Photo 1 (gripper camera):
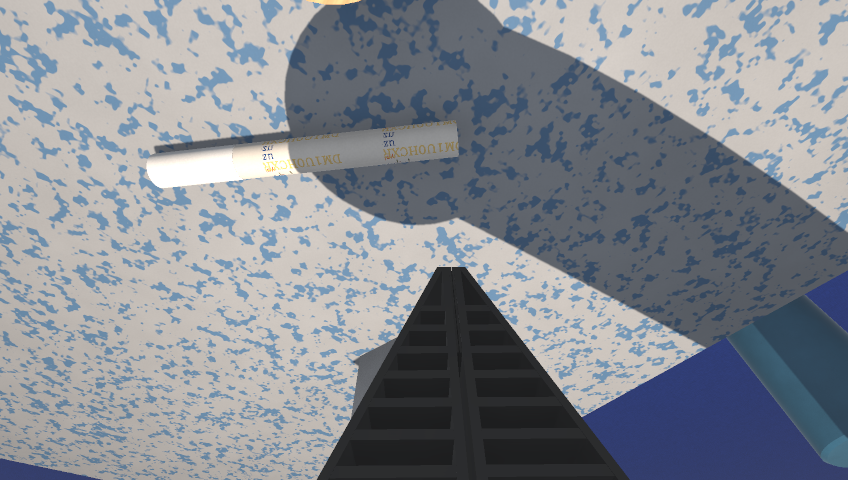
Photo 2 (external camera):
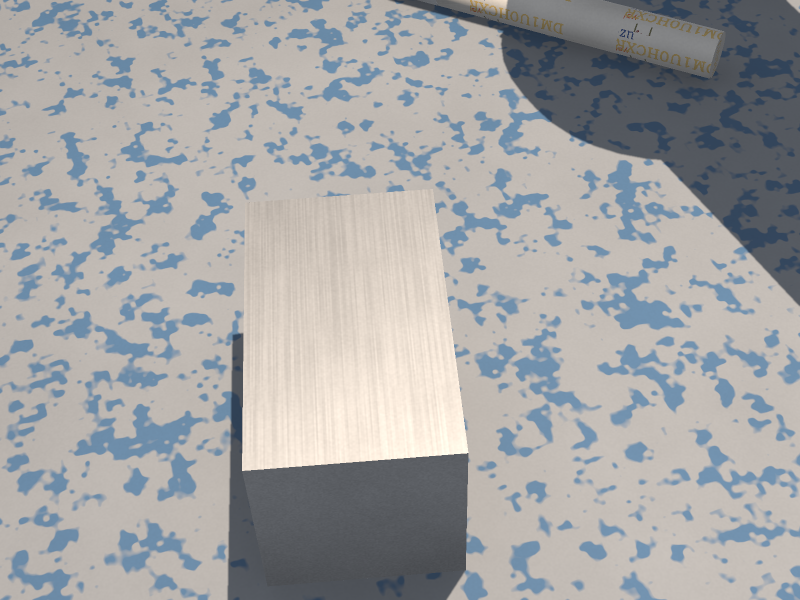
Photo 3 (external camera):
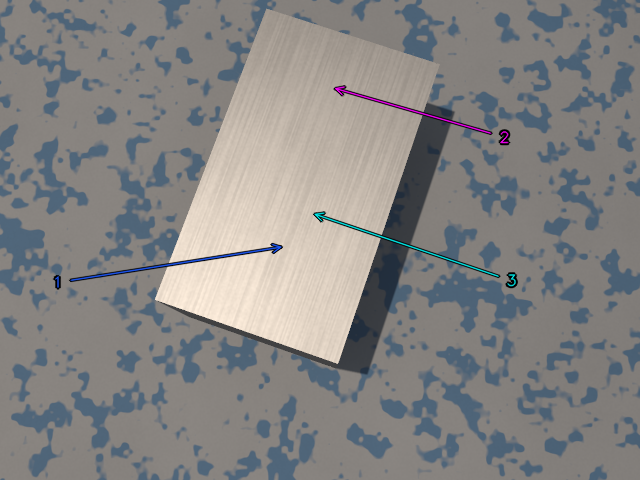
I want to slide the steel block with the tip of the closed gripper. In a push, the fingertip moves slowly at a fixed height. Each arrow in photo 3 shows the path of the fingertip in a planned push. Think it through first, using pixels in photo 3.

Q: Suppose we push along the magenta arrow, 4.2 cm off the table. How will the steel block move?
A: Center of mass: (303, 201)
Path: (490, 133) to (335, 88)
Looking along the push, its line passes 2.8 cm right of the center of mass.
Pushing on the right turns it counterclockwise.
Answer: It slides, and turns counterclockwise by about 35° (seen from above).
